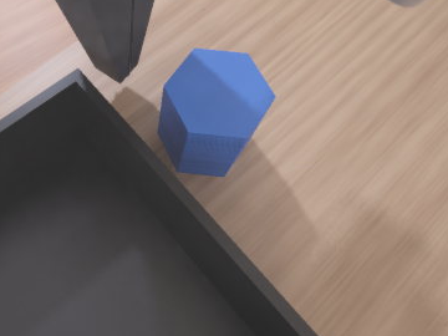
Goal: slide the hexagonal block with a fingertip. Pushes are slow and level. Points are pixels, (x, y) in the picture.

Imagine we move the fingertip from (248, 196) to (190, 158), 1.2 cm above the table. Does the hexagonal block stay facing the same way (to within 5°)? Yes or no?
No
